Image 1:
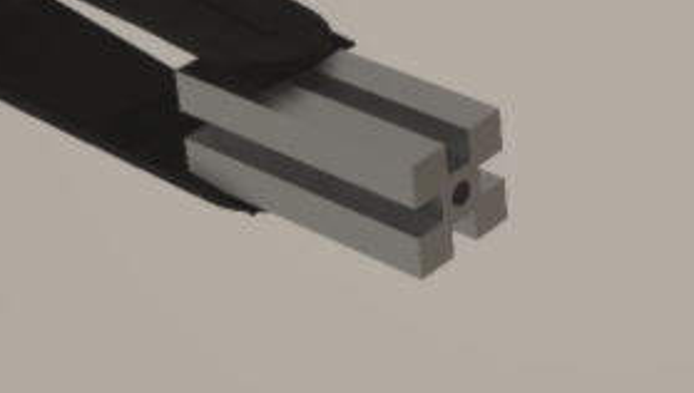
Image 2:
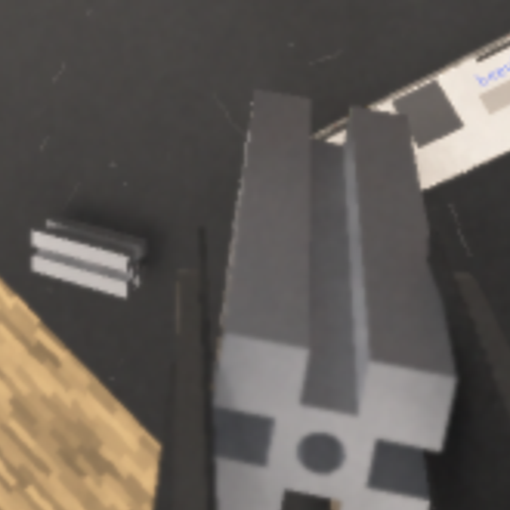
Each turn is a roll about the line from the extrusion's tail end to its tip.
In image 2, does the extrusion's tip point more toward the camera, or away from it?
away
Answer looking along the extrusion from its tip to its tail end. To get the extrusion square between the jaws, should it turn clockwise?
yes
